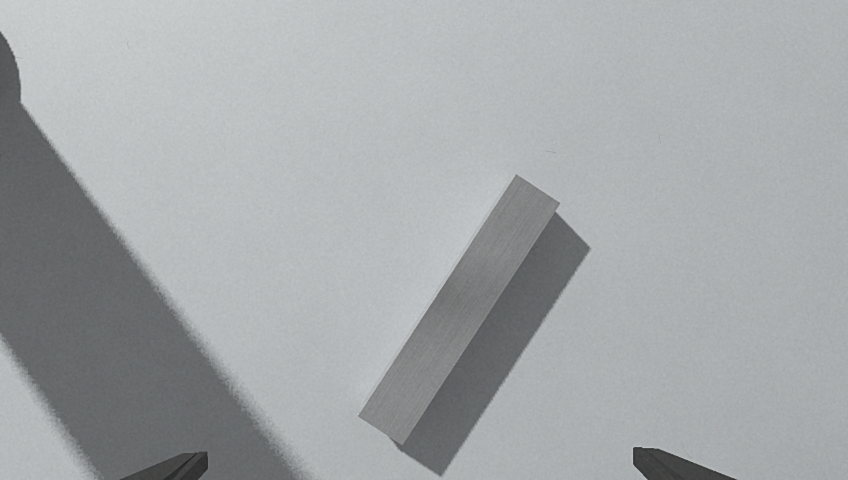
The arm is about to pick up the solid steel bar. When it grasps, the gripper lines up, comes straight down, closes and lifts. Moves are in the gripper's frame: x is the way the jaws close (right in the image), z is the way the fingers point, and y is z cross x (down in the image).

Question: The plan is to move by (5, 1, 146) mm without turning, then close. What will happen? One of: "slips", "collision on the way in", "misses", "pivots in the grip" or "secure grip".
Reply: pivots in the grip
